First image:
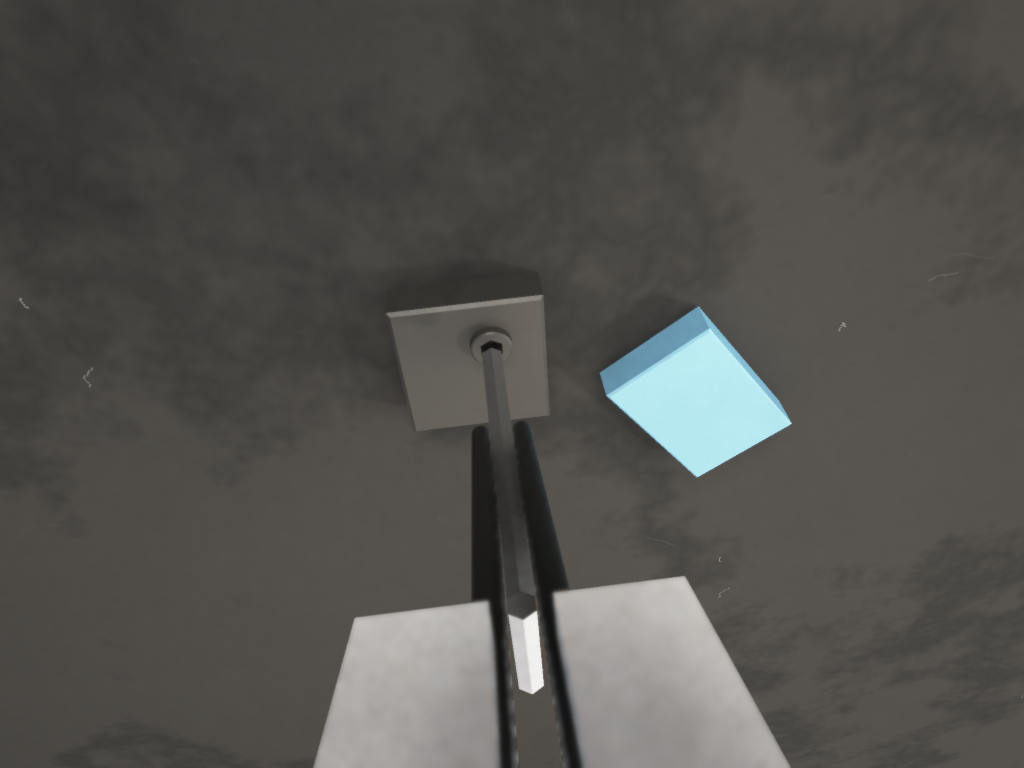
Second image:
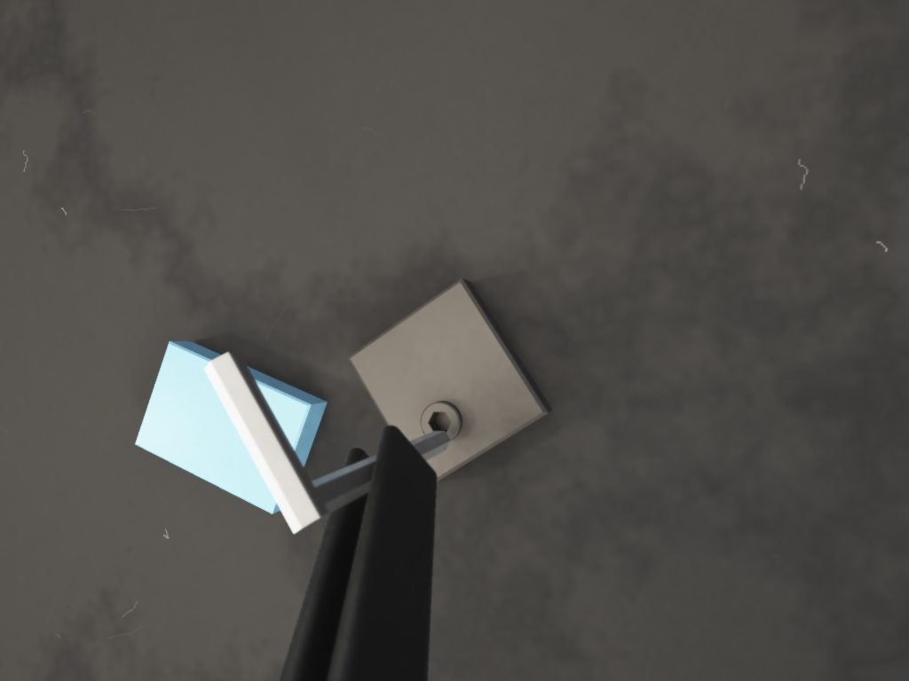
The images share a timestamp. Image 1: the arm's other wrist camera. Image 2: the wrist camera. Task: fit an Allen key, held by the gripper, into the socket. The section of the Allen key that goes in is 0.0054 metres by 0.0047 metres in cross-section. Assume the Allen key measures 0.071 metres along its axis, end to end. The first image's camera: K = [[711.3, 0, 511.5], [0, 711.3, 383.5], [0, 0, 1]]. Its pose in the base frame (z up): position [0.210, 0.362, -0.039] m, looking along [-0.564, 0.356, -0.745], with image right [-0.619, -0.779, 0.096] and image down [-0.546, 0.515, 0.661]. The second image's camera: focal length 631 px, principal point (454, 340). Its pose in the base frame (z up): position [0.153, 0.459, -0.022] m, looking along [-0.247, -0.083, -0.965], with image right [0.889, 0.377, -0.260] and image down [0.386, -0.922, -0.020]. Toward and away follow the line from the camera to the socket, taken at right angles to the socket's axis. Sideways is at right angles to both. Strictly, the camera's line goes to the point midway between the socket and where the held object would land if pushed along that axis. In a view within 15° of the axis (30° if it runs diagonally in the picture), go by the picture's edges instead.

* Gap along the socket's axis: 7.4 mm
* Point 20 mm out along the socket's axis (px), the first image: (498, 404)
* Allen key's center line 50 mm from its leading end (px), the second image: (356, 480)
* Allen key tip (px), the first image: (491, 355)
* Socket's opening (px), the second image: (439, 422)
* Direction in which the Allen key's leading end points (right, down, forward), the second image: [0.26, 0.02, 0.97]

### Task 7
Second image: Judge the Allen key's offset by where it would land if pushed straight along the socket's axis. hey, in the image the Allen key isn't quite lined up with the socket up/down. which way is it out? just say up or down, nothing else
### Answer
down

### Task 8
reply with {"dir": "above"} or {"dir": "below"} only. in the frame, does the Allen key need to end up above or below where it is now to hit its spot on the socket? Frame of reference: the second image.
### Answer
{"dir": "above"}

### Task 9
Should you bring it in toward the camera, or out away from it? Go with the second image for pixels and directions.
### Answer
Out away from it

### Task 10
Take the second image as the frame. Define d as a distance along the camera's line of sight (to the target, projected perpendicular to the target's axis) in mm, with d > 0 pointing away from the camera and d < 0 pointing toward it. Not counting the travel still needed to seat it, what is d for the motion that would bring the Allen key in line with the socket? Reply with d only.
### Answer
0.8
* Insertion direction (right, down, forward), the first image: [-0.10, -0.66, 0.74]
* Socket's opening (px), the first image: (491, 349)
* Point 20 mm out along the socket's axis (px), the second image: (414, 431)
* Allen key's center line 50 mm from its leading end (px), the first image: (512, 525)
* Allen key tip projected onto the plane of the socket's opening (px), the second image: (448, 436)

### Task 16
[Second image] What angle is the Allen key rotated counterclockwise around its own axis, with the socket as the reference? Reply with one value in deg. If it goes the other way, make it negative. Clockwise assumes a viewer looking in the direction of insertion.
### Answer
0
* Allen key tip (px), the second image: (440, 440)
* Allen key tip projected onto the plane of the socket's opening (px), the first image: (489, 336)

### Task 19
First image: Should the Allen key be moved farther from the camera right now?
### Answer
Yes

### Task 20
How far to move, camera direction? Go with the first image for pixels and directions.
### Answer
4.2 mm away from the camera.
